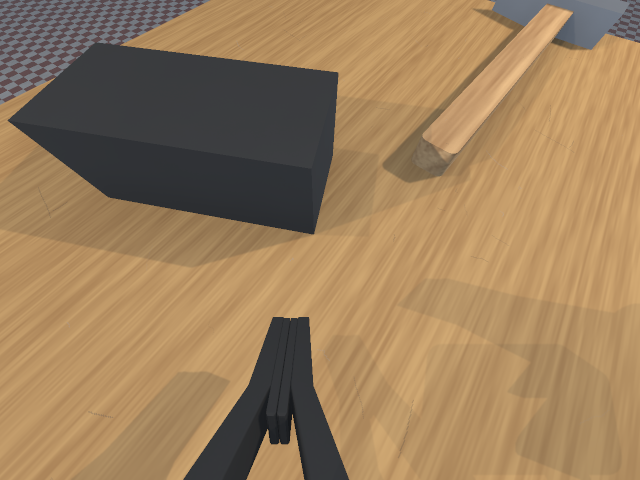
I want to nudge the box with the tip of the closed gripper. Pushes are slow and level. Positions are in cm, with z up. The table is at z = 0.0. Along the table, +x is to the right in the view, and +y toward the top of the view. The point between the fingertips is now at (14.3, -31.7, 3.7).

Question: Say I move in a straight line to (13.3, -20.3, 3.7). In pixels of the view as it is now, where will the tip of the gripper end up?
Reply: (284, 120)

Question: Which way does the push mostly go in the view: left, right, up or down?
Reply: up

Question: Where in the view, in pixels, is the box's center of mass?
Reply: (209, 142)

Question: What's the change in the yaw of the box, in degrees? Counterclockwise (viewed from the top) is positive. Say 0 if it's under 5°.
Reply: 32
